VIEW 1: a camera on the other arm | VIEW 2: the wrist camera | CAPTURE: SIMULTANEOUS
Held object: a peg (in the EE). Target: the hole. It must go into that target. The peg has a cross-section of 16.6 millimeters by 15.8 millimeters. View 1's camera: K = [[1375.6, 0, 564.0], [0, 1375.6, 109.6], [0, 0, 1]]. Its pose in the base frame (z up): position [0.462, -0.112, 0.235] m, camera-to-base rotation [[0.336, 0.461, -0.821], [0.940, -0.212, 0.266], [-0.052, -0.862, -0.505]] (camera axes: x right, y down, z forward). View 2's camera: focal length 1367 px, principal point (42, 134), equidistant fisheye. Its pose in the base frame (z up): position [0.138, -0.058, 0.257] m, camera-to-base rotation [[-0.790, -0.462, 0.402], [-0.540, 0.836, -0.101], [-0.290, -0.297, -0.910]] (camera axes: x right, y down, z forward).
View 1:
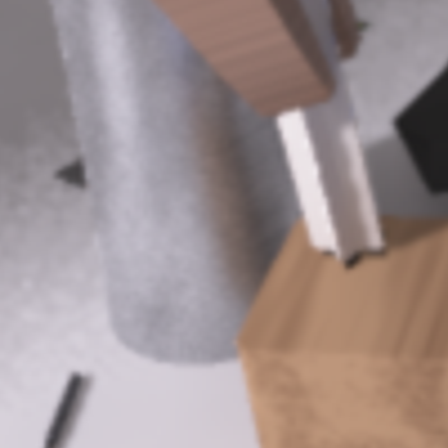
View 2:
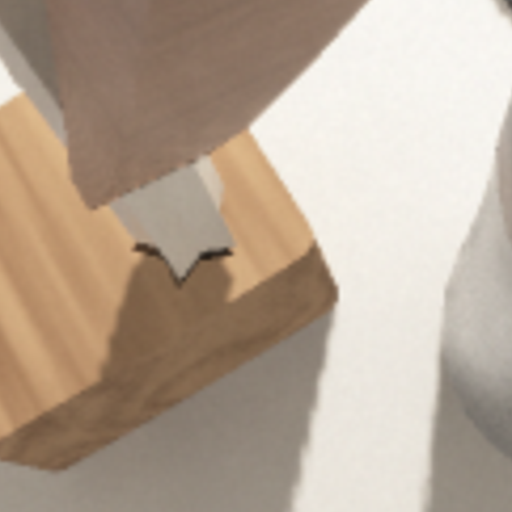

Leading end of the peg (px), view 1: (351, 240)
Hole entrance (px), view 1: (358, 247)
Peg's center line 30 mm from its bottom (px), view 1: (324, 136)
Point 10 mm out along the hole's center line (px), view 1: (352, 212)
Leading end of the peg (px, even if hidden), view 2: (188, 228)
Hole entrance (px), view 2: (183, 235)
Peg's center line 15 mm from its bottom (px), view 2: (167, 195)
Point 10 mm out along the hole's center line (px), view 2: (171, 220)
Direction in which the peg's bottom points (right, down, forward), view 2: [0.30, 0.39, 0.87]
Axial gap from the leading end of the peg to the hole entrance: 2 mm
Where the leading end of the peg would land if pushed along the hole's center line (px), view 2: (190, 231)
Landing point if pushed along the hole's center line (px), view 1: (352, 247)

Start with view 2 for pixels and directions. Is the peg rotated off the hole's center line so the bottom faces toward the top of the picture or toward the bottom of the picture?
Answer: Down

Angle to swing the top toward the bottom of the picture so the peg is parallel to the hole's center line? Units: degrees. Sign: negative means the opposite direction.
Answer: 6

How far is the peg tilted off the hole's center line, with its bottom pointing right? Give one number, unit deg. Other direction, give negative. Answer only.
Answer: 1

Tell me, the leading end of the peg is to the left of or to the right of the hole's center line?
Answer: Right
